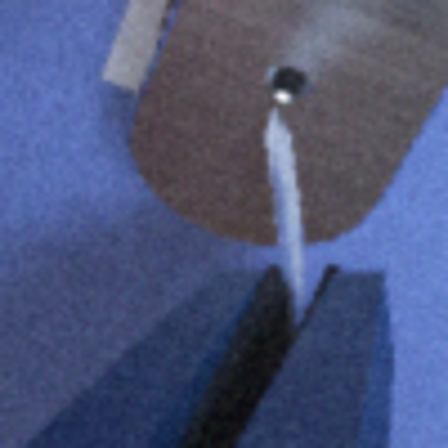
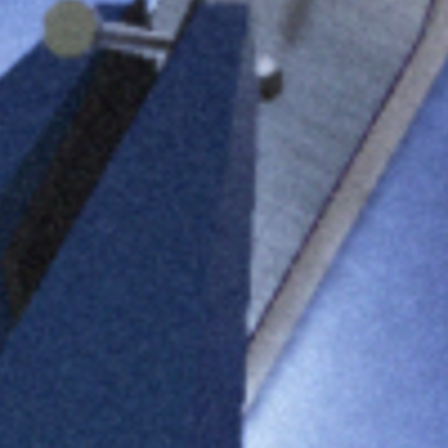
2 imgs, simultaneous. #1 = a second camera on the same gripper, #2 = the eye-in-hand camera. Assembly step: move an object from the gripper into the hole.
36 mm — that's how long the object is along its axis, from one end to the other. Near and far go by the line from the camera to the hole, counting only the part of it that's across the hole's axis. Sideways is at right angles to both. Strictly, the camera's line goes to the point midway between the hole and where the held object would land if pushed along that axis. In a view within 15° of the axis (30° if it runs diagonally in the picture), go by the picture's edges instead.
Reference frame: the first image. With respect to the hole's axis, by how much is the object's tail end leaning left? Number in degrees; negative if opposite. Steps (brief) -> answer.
Tip at (274, 107)
10 mm back along its center line: (287, 210)
If it were straight, that would be at (253, 193)
The difference has a component of 37.3 px right
At about 12.92 px/mm, that's 37.3 / 12.92 = 2.9 mm
Its tail end leans asin(2.9 / 10) = 17° that way, so its tip points left
Final answer: -17
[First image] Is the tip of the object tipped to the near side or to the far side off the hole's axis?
Near side
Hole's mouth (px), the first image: (289, 83)
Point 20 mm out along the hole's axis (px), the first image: (245, 262)
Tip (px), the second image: (274, 68)
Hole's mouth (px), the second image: (262, 82)
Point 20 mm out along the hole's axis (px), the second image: (213, 129)
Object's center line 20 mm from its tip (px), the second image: (173, 48)
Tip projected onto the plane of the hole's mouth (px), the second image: (277, 65)
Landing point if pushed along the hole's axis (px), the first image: (277, 97)
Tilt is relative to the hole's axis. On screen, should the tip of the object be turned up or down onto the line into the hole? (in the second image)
up
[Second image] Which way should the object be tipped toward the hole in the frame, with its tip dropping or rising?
rising
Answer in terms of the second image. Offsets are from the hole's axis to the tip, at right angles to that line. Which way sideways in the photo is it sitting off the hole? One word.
right
